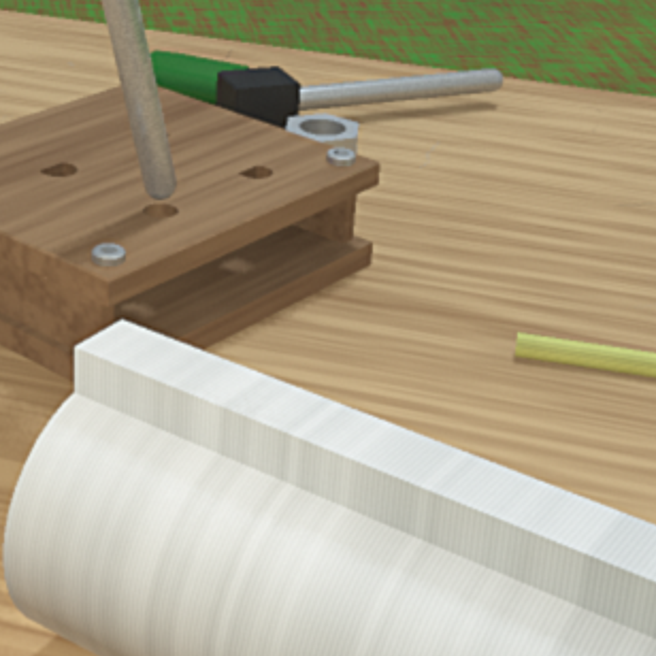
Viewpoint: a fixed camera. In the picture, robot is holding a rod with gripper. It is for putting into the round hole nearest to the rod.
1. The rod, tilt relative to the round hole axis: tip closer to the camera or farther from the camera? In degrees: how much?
Farther, 13°
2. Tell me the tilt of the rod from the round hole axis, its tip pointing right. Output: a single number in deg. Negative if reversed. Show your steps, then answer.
Tip at (163, 196)
30 mm back along its center line: (131, 52)
If it were straight, that would be at (168, 33)
The difference has a component of 36.3 px left
At about 5.97 px/mm, that's 36.3 / 5.97 = 6.1 mm
Its tail end leans asin(6.1 / 30) = 12° that way, so its tip points right
Answer: 12
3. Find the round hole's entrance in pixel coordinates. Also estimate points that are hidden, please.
(160, 210)
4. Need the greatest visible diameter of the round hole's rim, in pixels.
36 px
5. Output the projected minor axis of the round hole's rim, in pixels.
14 px
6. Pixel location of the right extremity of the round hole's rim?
(178, 211)
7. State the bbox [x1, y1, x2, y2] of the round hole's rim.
[142, 203, 178, 217]
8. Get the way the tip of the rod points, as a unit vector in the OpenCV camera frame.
[0.17, 0.79, 0.59]
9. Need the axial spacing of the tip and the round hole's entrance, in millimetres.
2.5 mm
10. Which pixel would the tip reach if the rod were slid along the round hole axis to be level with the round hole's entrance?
(162, 209)
